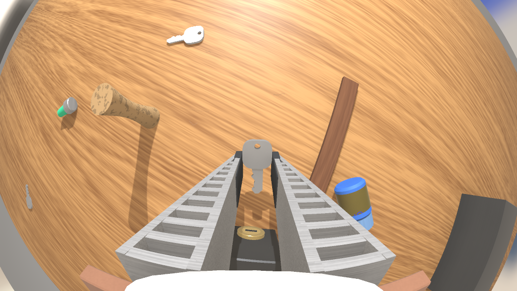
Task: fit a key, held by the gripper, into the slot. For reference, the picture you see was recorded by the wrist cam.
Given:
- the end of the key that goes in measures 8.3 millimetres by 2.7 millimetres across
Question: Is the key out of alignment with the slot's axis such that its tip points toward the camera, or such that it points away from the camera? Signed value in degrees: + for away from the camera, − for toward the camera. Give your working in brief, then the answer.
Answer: If it were straight, the key would be seen about 79° from end-on
It's seen about 60° from end-on
Its tail end leans 79 - 60 = 19° toward the camera, so its tip points away from the camera
=> 19
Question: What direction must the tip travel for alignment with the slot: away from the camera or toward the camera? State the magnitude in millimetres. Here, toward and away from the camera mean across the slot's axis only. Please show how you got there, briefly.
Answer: Tip at (256, 192), slot at (251, 230)
Gap along the axis ≈ 30.0 mm
Pushed straight in, it lands at (252, 230)
Its miss has a component of 0.3 px away from the camera
Scale that way ≈ 0.48 px/mm
Offset = 0.3 / 0.48 = 0.6 mm
=> Toward, 0.6 mm
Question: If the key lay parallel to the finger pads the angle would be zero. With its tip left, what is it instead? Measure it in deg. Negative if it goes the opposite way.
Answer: 0
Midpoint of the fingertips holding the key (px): (257, 164)
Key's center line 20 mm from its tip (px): (257, 167)
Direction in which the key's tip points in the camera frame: [-0.02, 0.96, 0.28]
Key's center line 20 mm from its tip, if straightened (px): (259, 165)
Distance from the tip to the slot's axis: 1.1 mm
